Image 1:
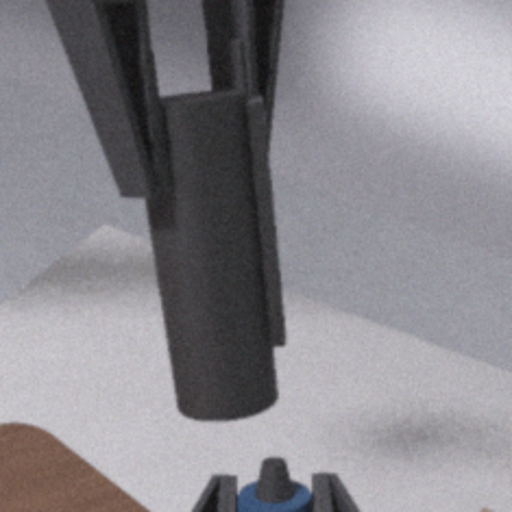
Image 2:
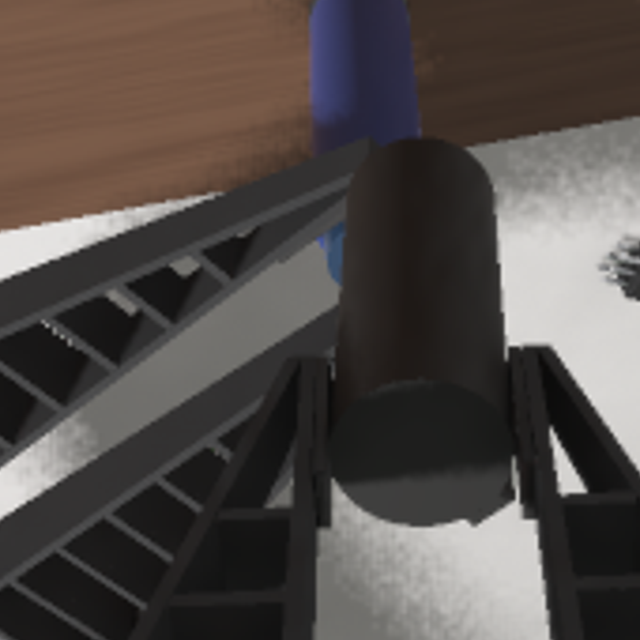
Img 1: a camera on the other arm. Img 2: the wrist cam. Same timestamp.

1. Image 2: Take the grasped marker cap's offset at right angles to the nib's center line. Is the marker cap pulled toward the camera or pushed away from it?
pulled
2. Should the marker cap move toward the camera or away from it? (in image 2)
away
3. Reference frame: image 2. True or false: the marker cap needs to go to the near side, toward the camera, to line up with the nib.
False
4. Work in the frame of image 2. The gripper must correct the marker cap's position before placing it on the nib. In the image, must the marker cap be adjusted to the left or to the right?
To the left
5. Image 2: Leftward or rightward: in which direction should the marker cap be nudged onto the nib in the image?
Leftward
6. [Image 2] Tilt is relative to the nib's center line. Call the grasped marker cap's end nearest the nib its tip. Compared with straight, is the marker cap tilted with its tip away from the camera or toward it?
It's tilted with its tip away from the camera.
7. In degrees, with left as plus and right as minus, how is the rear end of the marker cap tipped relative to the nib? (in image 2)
+3°
